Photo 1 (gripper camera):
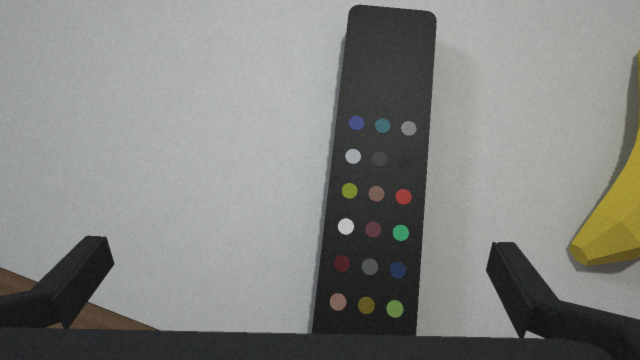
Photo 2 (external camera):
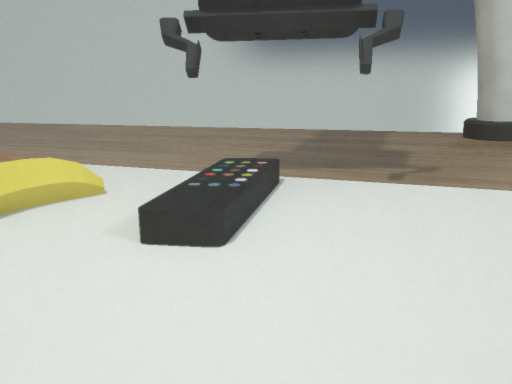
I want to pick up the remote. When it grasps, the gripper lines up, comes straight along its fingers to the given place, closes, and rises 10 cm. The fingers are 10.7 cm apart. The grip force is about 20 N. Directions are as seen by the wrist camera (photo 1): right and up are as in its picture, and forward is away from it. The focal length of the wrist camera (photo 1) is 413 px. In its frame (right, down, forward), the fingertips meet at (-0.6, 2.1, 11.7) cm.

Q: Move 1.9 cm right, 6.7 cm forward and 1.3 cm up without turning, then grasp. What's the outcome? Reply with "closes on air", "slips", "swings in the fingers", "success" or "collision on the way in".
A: success

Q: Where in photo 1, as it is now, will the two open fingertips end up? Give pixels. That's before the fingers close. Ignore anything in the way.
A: (229, 196) and (470, 199)

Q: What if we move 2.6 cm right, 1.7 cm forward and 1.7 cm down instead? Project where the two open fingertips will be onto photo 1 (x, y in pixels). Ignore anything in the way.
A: (215, 292) and (545, 298)

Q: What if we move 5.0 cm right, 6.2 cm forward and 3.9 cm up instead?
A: (296, 136) and (545, 138)

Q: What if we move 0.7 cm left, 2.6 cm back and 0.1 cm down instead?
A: (19, 277) and (505, 285)
